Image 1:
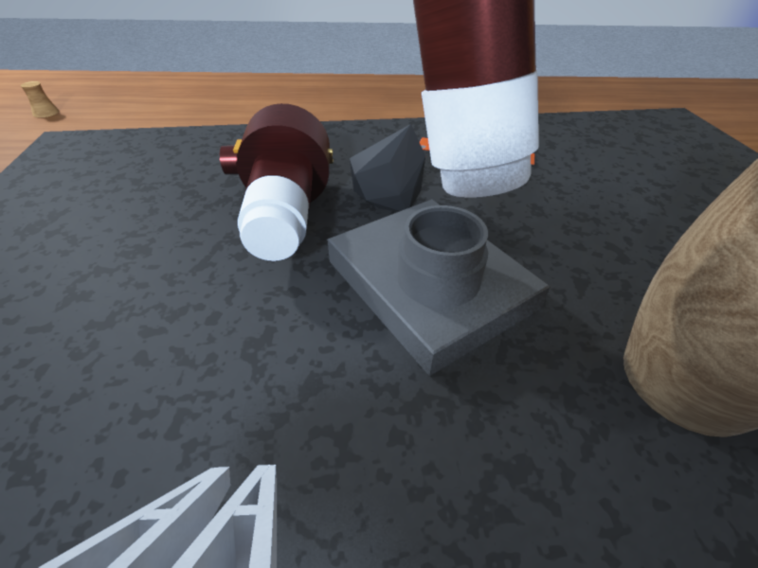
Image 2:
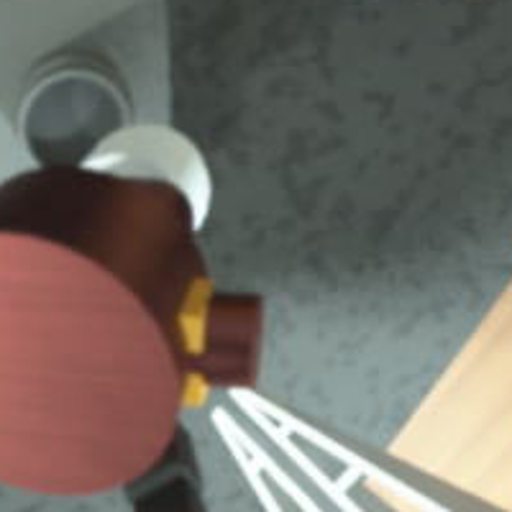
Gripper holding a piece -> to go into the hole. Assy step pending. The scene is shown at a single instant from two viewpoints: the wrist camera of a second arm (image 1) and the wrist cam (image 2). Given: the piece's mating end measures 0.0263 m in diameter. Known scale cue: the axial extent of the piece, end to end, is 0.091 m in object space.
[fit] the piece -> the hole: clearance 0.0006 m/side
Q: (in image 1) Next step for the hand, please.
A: Tilt the piece's tail end 16° right and 12° towards the camera, pivoting on its tip. Shift the piece 10.5 mm left and 16.8 mm away from the camera. Then slide it straight in.

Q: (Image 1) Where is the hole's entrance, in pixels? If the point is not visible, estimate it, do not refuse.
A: (446, 228)

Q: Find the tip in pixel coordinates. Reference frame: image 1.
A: (485, 182)

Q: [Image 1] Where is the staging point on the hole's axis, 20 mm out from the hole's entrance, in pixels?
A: (453, 183)

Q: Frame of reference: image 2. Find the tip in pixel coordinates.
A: (154, 174)

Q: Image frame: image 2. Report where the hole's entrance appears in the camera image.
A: (74, 129)

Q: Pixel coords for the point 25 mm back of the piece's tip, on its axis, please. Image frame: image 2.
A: (129, 214)

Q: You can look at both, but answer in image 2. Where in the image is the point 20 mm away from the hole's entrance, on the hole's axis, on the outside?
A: (76, 148)

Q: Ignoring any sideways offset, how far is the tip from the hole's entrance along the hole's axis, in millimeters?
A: 31.8 mm

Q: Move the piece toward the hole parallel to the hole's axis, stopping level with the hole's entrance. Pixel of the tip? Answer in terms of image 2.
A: (142, 141)

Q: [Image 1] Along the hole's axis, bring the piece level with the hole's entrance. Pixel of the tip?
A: (468, 260)

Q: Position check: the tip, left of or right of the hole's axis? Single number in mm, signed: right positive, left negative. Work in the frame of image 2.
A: 18.1

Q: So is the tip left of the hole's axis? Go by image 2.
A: no
